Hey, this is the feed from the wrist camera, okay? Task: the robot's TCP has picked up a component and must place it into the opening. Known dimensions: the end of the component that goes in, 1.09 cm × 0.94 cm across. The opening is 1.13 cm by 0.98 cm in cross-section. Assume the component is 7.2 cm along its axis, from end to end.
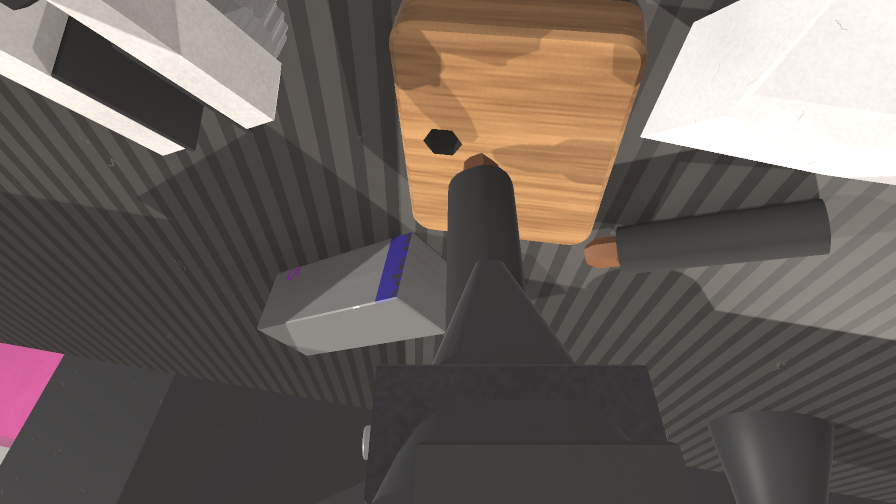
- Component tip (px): x=479, y=163
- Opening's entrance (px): x=442, y=142
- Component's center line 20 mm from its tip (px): x=481, y=209
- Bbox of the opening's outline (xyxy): [424, 128, 461, 155]
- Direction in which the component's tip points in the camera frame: [0.02, -0.71, 0.71]
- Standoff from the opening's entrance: 3.6 mm
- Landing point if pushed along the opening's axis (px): x=481, y=153
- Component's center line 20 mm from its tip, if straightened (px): x=469, y=220
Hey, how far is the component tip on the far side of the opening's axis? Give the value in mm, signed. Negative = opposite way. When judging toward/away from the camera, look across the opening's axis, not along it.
1.4
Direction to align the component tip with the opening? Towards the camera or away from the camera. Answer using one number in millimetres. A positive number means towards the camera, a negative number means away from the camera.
1.4
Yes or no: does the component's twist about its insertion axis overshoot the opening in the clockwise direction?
No
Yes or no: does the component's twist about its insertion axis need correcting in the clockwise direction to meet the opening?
Yes
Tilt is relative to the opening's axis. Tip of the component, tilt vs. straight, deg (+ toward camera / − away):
-13°
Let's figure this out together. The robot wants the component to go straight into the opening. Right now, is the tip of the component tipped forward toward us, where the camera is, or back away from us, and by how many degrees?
Back away from us, 13 degrees.
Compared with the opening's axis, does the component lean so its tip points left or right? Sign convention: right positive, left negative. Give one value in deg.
-7
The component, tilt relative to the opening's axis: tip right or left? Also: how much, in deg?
7° left
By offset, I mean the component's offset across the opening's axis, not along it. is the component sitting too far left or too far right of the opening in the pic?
too far right
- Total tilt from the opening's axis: 15°
